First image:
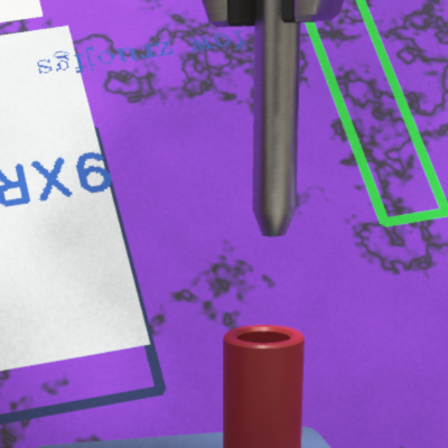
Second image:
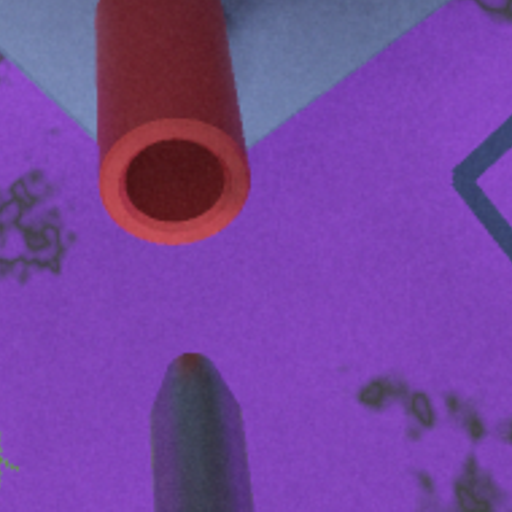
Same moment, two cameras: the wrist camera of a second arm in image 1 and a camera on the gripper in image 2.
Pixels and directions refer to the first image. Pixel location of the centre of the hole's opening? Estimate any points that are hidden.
(263, 334)
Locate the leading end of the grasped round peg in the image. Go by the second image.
(191, 372)
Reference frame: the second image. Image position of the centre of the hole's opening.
(175, 185)
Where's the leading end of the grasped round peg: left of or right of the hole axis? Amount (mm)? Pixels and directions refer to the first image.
1.3 mm right
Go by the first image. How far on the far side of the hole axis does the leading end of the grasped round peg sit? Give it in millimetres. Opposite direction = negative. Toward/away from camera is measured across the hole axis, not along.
+3.0
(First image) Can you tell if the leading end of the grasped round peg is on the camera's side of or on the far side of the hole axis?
far side
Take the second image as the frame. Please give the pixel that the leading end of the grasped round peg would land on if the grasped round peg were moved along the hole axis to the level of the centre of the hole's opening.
(176, 217)
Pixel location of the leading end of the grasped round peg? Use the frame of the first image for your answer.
(273, 234)
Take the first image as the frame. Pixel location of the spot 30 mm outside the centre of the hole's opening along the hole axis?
(266, 139)
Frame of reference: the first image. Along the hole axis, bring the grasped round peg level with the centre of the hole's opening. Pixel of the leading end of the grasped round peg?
(271, 329)
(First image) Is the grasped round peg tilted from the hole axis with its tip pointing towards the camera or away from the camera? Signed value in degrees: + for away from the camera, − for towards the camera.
0
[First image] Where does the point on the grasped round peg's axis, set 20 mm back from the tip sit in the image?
(276, 100)
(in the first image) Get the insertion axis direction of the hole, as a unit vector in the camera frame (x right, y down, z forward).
[0.05, 0.94, 0.33]
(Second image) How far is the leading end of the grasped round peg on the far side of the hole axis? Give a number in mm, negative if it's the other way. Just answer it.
+3.2
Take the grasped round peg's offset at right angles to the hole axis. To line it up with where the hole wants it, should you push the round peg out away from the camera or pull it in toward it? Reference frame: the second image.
Pull in
